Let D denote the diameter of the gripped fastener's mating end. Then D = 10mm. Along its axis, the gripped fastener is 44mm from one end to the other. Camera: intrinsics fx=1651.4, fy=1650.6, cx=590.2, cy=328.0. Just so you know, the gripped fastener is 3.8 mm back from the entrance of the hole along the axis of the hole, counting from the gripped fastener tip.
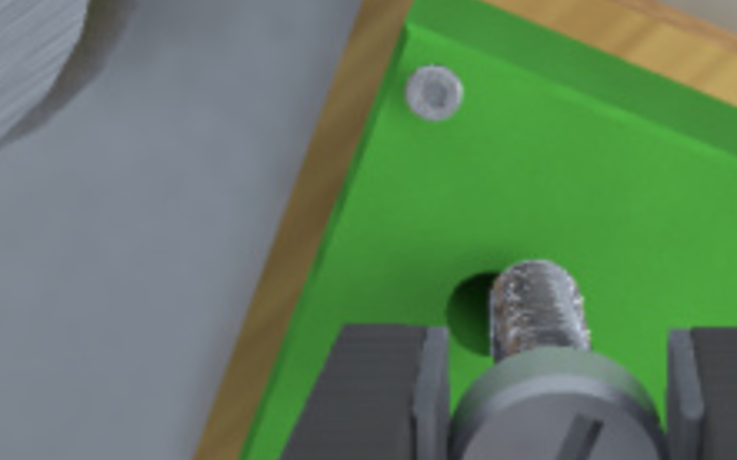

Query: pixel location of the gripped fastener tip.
[534, 300]
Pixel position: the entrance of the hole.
[492, 314]
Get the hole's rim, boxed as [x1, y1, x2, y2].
[445, 271, 538, 357]
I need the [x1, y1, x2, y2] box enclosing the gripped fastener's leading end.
[490, 258, 578, 341]
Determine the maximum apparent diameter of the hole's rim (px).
92 px
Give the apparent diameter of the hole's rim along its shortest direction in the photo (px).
85 px
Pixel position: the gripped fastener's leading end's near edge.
[538, 258]
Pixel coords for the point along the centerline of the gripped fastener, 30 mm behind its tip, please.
[550, 414]
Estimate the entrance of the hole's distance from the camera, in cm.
18.3 cm
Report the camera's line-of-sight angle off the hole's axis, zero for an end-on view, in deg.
21°
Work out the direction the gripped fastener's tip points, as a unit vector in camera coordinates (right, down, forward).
[-0.08, -0.36, 0.93]
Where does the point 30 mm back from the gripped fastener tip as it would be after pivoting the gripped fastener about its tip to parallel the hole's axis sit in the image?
[529, 416]
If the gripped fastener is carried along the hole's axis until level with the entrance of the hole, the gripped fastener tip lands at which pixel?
[535, 287]
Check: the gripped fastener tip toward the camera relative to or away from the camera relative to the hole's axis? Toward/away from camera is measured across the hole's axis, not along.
toward
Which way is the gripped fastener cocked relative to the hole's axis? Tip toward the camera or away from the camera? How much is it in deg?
away, 1°
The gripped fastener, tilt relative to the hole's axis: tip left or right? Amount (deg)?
left, 4°
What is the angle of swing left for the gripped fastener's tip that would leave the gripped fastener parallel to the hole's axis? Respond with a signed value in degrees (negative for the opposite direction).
-4
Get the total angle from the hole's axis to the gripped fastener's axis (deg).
4°
